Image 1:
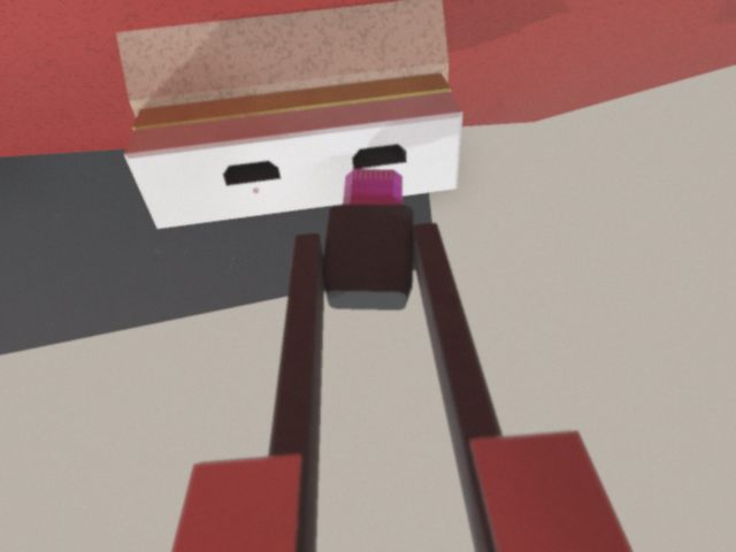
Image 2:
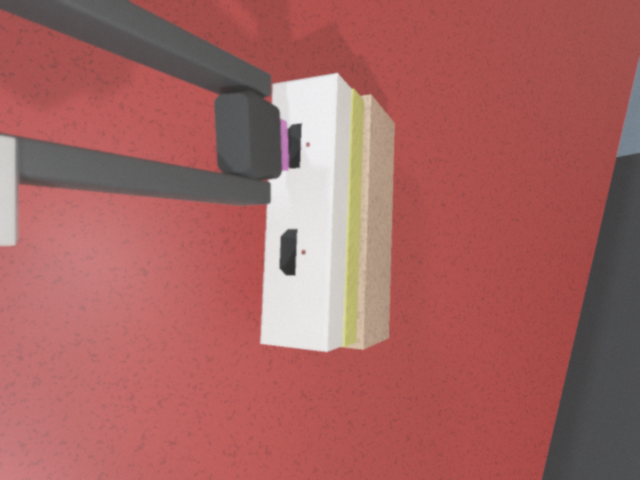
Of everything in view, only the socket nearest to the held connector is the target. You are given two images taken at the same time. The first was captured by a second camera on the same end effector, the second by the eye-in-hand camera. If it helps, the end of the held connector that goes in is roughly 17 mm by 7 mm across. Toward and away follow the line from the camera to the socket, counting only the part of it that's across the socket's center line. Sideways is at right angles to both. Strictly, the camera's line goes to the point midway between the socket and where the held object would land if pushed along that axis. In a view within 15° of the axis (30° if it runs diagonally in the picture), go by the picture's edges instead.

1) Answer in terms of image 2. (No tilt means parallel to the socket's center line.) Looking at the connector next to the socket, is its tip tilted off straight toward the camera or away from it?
Its tip is tilted off away from the camera.

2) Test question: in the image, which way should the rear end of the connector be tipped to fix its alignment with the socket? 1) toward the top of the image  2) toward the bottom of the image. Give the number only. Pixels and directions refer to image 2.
1

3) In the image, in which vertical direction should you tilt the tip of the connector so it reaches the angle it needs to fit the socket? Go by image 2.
Down

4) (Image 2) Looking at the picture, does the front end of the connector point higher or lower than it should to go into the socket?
higher

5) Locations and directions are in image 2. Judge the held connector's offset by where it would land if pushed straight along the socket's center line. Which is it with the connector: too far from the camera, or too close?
Too close to the camera, 1.8 mm.

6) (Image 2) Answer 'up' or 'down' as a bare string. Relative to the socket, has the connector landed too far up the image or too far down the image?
down
